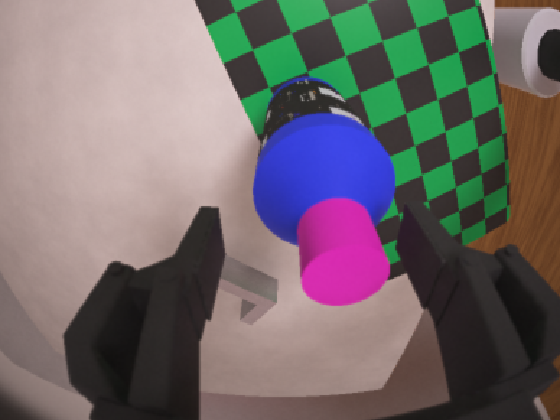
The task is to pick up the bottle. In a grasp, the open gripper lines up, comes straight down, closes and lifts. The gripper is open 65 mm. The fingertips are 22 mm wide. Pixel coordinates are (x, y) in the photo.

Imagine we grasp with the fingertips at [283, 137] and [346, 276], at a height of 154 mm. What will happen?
It's held firmly, and lifts cleanly.
